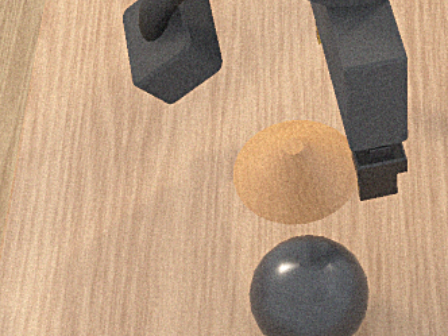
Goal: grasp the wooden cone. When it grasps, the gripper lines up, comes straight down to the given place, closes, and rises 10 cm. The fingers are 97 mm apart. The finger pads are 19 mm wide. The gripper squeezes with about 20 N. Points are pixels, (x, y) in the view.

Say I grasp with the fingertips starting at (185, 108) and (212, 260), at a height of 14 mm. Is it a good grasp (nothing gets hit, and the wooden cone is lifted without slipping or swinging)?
No.
